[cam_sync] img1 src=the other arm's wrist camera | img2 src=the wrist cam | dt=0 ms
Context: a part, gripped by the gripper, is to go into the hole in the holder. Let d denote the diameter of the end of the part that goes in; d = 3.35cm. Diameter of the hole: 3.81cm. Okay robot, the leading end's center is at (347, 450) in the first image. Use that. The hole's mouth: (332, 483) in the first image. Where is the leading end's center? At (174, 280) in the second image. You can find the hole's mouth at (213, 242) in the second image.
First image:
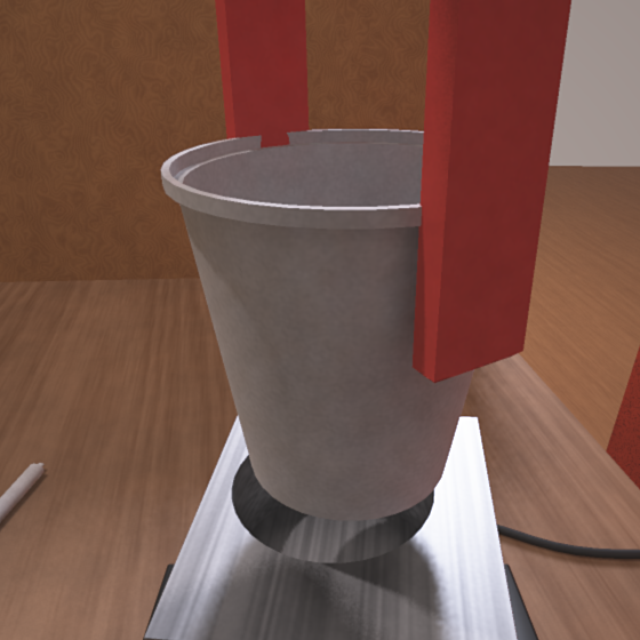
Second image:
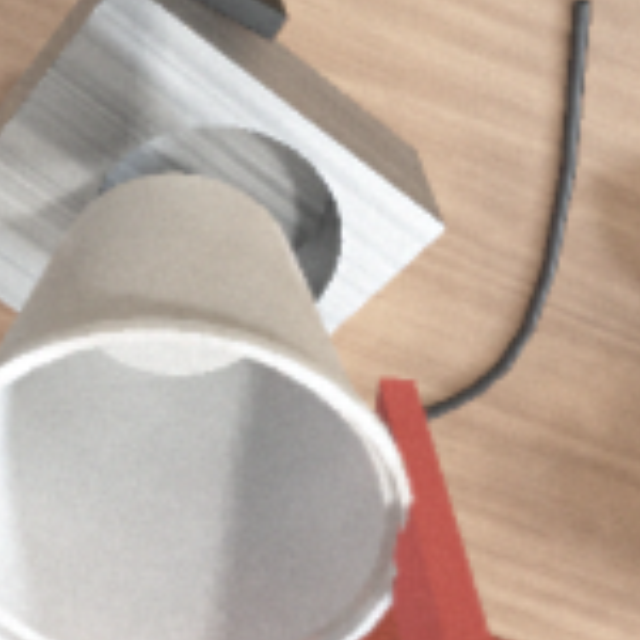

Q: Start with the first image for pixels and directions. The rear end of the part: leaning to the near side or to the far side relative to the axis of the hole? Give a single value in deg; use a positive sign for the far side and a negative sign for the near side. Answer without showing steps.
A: 0
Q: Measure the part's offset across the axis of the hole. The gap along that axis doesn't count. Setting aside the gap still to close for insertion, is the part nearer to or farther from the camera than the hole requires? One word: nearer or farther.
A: nearer
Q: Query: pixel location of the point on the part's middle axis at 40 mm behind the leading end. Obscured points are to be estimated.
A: (349, 227)
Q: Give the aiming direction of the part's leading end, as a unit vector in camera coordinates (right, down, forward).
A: [0.01, 0.89, 0.45]
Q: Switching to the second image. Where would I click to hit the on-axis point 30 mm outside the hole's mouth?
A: (212, 360)
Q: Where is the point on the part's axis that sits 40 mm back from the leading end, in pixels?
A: (163, 471)
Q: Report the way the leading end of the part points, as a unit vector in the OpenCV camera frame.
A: [0.09, -0.51, 0.85]
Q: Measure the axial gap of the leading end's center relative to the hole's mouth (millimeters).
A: 11.4 mm
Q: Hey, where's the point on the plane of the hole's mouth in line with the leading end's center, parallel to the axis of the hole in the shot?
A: (177, 240)
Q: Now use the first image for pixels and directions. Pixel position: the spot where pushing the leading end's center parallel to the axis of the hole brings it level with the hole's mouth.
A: (347, 500)
